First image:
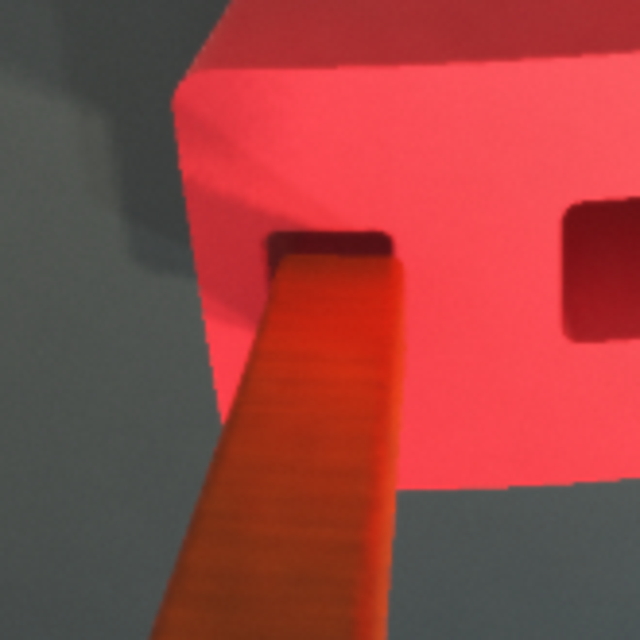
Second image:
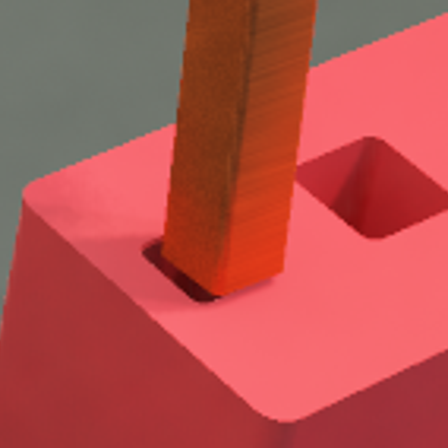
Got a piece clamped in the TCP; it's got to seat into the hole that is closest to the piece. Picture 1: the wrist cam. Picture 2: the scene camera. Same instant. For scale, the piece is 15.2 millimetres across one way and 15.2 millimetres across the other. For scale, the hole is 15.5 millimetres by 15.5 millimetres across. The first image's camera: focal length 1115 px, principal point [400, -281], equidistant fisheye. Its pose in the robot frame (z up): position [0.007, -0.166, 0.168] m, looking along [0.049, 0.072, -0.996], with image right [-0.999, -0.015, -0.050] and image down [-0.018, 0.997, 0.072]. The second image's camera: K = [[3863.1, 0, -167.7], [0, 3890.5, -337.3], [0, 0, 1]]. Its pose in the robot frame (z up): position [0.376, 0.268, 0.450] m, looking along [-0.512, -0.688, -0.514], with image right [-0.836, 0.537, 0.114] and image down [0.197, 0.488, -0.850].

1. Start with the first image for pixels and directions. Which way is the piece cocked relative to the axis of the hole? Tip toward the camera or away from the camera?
Away
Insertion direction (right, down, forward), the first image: [0.05, -0.07, 1.00]
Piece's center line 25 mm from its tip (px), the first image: [322, 414]

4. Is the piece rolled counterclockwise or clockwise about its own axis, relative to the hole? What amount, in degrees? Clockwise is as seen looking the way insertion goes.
2° clockwise
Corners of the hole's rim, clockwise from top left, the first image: [263, 232], [391, 232], [399, 333], [276, 333]
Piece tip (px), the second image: [221, 263]
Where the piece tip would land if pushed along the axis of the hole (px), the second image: [220, 268]

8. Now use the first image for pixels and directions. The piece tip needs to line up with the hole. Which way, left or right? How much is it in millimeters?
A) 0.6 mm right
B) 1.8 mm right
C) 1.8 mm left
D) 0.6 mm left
C
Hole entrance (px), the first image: [332, 285]
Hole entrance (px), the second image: [204, 260]

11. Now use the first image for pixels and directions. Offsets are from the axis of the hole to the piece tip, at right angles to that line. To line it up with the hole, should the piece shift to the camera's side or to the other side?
the camera's side

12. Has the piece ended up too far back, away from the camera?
Yes
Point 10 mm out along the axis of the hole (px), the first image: [323, 330]
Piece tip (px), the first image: [343, 307]
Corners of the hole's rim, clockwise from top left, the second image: [137, 248], [207, 218], [270, 272], [200, 303]
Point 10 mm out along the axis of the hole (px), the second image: [214, 212]
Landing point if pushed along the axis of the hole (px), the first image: [344, 303]
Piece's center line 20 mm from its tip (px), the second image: [234, 158]
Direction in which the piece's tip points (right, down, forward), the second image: [-0.06, 0.90, 0.42]
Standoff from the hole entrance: 1.1 mm

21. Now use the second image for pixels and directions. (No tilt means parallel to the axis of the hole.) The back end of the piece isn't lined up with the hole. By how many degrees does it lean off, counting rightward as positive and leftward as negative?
-4°

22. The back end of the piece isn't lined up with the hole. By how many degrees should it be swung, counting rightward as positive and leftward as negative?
+4°
